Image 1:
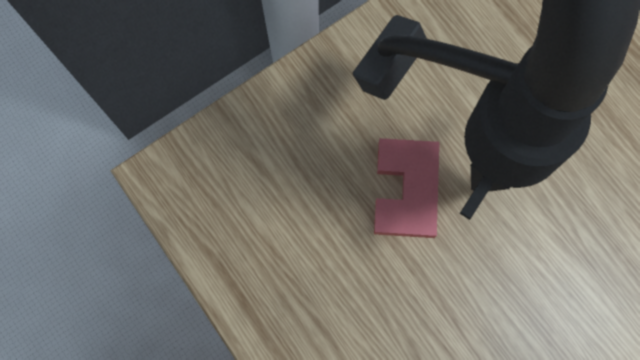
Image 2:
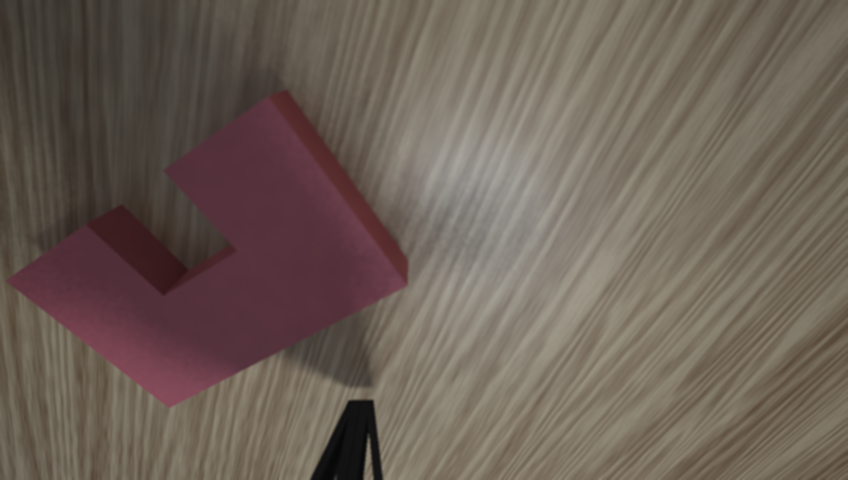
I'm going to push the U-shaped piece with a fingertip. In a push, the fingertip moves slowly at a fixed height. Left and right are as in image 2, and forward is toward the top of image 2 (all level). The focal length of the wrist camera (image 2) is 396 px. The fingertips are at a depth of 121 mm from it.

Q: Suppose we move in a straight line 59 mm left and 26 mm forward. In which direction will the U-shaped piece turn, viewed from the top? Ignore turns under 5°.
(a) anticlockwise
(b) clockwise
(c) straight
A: b

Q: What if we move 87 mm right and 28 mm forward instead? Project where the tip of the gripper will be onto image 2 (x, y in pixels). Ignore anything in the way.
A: [669, 331]

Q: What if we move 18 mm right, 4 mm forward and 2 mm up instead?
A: [421, 403]
